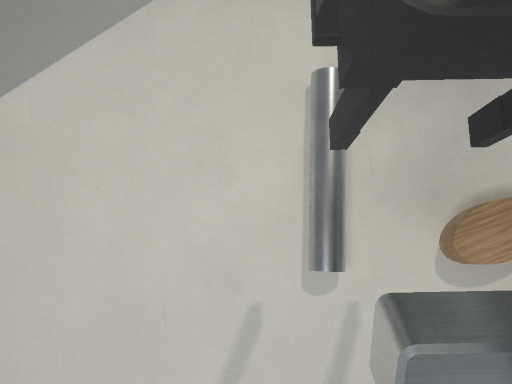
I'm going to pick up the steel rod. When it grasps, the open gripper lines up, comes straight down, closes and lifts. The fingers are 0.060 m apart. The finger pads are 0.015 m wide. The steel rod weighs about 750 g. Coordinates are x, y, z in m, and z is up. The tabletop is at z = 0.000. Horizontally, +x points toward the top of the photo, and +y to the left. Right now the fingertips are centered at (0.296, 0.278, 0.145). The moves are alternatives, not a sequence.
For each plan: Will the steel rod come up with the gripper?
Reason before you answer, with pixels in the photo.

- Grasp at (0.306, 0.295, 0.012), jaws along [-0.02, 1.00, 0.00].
Open fingertips: (289, 171) and (365, 170)
Their height above the table: 0.012 m
Way in: clear.
The fingers overlap it by 0.016 m from their tips.
Width at the pads: 0.028 m
Once gripped, the pads press on it head-on.
Weight: about 750 g
Center of mass: (327, 169), 0.001 m horizontally from the middle of where it's gripped
The pads can hold that.
Answer: Yes

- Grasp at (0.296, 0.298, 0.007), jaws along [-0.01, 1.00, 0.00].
Open fingertips: (286, 184) and (361, 183)
Their height above the table: 0.007 m
Way in: clear.
The fingers overlap it by 0.021 m from their tips.
Width at the pads: 0.028 m
Once gripped, the pads press on it head-on.
Weight: about 750 g
Center of mass: (327, 169), 0.010 m horizontally from the middle of where it's gripped
The pads can hold that.
Answer: Yes
